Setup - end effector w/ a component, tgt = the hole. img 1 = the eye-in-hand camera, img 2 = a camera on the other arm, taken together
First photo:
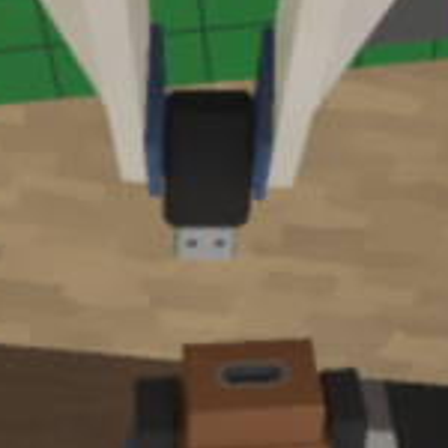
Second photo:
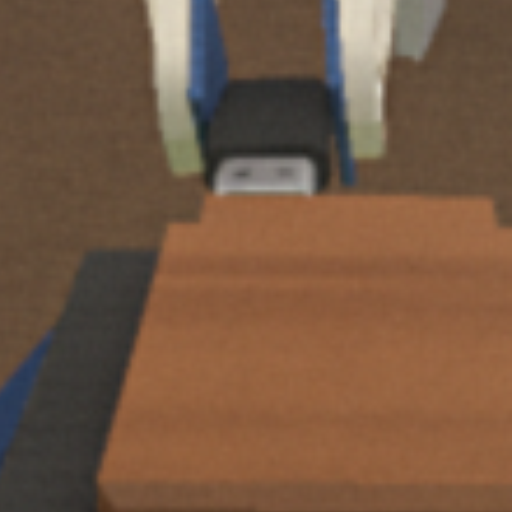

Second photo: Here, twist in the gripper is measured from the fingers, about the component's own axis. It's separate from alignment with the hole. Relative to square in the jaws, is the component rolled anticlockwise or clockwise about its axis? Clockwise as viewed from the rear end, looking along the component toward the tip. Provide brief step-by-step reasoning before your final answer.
Across its tip, its midline runs from [212, 203] to [311, 200]
Square in the fingers, that would run from [212, 206] to [311, 197]
So it's rolled about 4° anticlockwise
=> Anticlockwise

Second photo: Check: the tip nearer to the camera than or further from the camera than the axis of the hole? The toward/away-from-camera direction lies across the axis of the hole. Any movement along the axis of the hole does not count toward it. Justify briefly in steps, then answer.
The second photo: tip at [262, 202], hole at [348, 282]
The first photo: tip at [204, 254], hole at [252, 374]
Let g be the gap along the axis, d the offset away from the second photo's camera, and s the offset to the right in the second photo
s ≈ -6.9 mm
In the second photo it looks 6.6 mm out along the axis: 0.44 g - 0.9 d - 0.07 s = 6.6
In the first photo it looks 15.2 mm out along the axis: 0.65 g + 0.74 d + 0.19 s = 15.2
Solving: g = 21.3 mm, d = 3.6 mm
=> Further

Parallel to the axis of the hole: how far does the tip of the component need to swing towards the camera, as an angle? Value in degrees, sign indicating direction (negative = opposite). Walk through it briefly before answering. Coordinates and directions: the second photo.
Tip at [262, 202]
20 mm back along its center line: [274, 119]
If it were straight, that would be at [274, 119]
The difference has a component of 0.0 px further from the camera
At about 9.94 px/mm, that's 0.0 / 9.94 = 0.0 mm
Its rear end leans asin(0.0 / 20) = 0° that way
=> 0

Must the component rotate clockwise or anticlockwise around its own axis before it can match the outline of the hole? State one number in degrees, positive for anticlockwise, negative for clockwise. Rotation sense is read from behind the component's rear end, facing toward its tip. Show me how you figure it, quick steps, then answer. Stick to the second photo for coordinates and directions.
Across its tip, its midline runs from [212, 203] to [311, 200]
Matched to the hole, that would run from [212, 201] to [311, 202]
So it's rolled about 2° clockwise
=> 2
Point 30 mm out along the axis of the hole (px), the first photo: [264, 220]
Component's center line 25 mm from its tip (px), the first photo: [209, 104]
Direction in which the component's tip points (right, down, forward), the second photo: [0.02, 0.35, -0.94]
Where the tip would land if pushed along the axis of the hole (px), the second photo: [244, 321]
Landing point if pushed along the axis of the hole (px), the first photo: [201, 360]
